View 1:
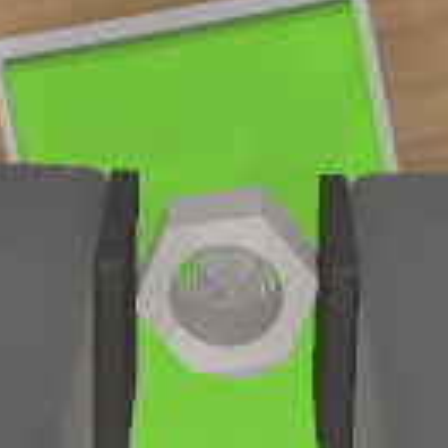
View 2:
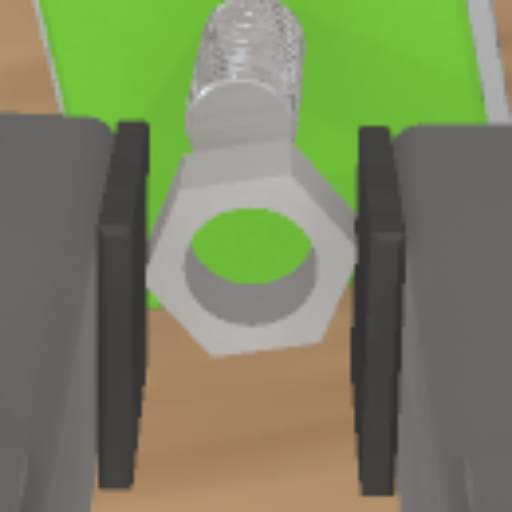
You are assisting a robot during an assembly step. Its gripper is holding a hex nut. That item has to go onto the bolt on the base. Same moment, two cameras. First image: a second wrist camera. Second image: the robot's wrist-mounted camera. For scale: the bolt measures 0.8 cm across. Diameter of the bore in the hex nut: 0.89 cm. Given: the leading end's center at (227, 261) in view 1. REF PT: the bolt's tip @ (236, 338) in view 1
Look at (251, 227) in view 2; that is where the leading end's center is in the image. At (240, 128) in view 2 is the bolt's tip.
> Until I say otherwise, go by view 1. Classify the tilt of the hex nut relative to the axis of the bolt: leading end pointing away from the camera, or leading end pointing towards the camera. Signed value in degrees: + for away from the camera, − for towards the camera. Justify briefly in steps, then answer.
Leading end at (227, 261)
10 mm back along its center line: (226, 313)
If it were straight, that would be at (232, 301)
The difference has a component of 11.6 px away from the camera
At about 12.23 px/mm, that's 11.6 / 12.23 = 0.9 mm
Its rear end leans asin(0.9 / 10) = 5° that way, so its leading end points towards the camera
Final answer: -5

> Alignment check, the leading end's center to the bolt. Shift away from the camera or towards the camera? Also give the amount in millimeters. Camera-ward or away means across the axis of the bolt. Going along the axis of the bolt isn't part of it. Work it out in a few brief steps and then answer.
View 1: leading end at (227, 261), bolt at (236, 338)
View 2: leading end at (251, 227), bolt at (240, 128)
Let g be the gap along the axis, d the offset away from view 1's camera, and s the offset to the right in view 1
s ≈ 0.1 mm
In view 1 it looks -6.4 mm out along the axis: 0.35 g + 0.94 d = -6.4
In view 2 it looks 6.9 mm out along the axis: 0.46 g - 0.86 d + 0.22 s = 6.9
Solving: g = 1.3 mm, d = -7.3 mm
Final answer: away, 7.3 mm
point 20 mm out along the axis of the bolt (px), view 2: (220, 274)
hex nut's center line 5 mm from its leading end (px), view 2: (251, 256)
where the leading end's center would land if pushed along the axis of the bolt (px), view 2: (252, 218)
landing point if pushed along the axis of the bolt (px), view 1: (226, 256)
